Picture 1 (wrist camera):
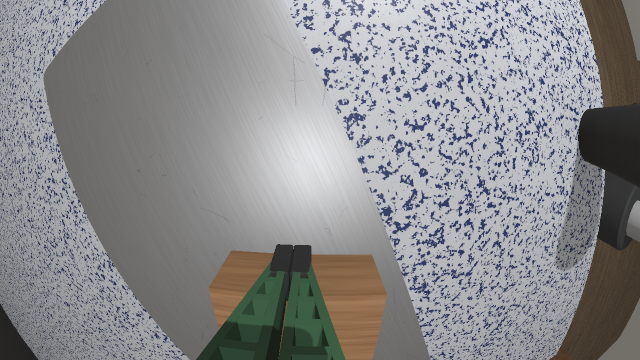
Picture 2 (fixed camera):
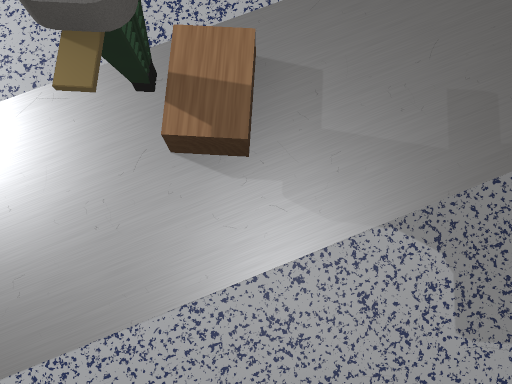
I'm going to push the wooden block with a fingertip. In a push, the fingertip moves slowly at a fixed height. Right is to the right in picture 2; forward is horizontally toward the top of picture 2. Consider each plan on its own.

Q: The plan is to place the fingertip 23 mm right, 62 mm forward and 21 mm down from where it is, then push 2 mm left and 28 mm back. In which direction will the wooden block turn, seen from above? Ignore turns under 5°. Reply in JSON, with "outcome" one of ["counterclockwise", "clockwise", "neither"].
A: {"outcome": "counterclockwise"}

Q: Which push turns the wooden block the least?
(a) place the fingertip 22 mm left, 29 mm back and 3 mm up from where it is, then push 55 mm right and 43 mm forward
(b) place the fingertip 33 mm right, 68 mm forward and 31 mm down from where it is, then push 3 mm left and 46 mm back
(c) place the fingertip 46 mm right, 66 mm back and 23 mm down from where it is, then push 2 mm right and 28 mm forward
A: (c)

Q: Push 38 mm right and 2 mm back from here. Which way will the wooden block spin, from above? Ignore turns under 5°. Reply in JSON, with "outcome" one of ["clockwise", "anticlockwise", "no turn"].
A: {"outcome": "no turn"}

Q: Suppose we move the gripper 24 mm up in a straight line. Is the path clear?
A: Yes.

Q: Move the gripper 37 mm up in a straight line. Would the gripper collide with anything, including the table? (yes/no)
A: no

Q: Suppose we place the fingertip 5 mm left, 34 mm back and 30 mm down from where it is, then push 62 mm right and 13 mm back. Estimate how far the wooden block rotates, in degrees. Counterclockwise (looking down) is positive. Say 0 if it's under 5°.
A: 43

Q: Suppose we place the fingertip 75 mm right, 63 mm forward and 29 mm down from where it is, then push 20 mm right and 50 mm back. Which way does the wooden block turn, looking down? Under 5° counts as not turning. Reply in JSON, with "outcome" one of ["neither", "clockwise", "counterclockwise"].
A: {"outcome": "clockwise"}

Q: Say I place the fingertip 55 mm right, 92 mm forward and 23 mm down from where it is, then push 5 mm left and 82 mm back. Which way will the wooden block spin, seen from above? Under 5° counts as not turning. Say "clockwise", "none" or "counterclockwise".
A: none

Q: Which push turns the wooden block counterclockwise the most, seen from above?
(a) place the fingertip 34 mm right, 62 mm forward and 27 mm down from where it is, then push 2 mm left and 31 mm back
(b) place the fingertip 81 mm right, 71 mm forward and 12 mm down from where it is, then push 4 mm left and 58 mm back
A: (a)
